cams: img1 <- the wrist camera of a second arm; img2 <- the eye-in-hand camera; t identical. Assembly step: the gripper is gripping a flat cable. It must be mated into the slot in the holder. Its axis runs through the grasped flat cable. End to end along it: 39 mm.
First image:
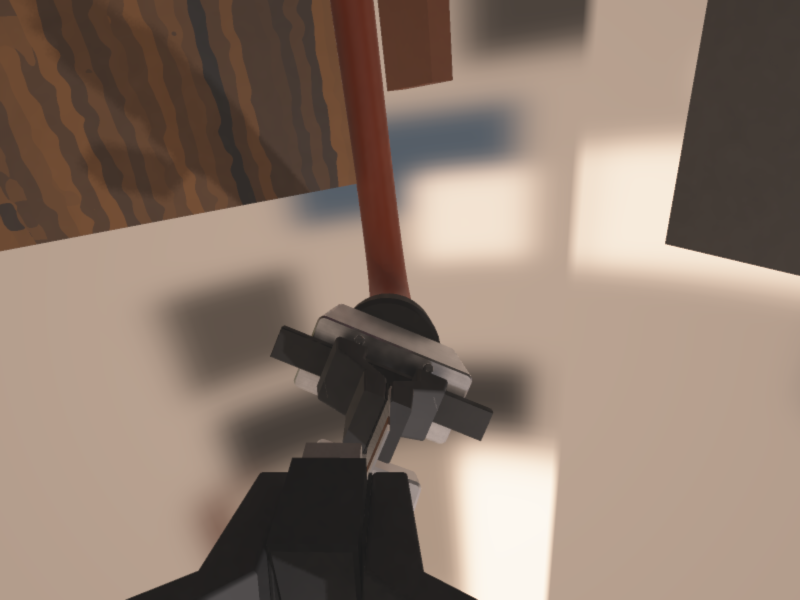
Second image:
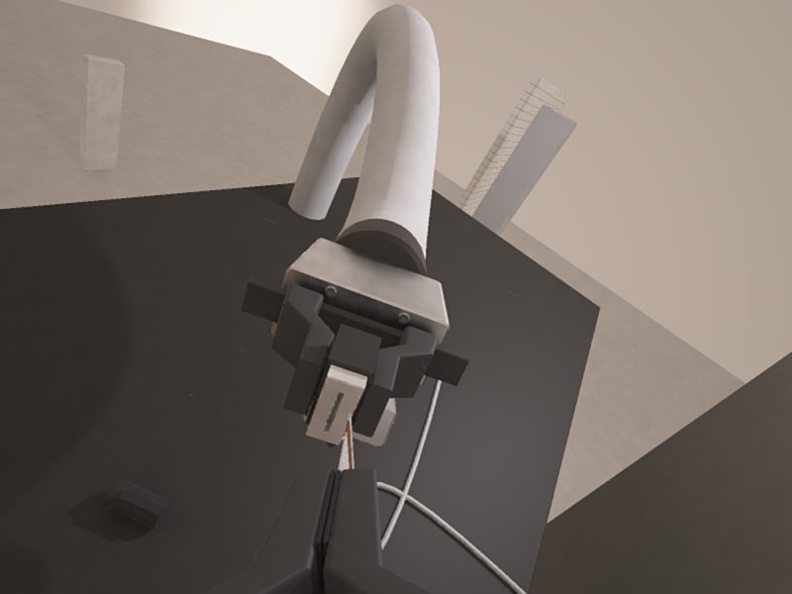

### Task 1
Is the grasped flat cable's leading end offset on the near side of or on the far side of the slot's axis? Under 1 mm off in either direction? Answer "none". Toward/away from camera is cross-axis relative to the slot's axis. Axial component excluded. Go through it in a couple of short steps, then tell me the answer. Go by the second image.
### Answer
Leading end at [351, 443], slot at [333, 413]
Gap along the axis ≈ 11.3 mm
Pushed straight in, it lands at [358, 412]
Its miss has a component of 7.4 px to the near side
Scale that way ≈ 2.07 px/mm
Offset = 7.4 / 2.07 = 3.6 mm
Answer: Near side

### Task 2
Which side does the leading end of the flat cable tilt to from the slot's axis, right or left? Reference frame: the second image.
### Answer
Left

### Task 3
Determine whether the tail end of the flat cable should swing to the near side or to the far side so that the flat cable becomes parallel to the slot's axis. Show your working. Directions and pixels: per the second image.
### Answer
If it were straight, the flat cable would be seen about 55° from end-on
It's seen about 33° from end-on
Its tail end leans 55 - 33 = 22° to the near side, so its leading end points to the far side
Answer: Far side

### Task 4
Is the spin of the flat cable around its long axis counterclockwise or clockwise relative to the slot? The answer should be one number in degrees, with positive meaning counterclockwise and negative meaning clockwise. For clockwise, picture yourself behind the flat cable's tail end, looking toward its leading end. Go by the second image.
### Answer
22
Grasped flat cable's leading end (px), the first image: [374, 464]
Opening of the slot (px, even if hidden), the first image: [338, 490]
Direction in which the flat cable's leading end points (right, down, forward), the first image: [0.00, 0.08, -1.00]
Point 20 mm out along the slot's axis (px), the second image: [315, 470]
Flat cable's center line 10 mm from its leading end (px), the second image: [348, 464]
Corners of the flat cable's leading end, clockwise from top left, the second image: [348, 413], [351, 413], [354, 471], [352, 471]
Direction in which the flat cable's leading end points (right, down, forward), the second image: [0.00, -0.22, 0.98]
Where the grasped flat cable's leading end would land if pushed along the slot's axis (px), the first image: [371, 503]
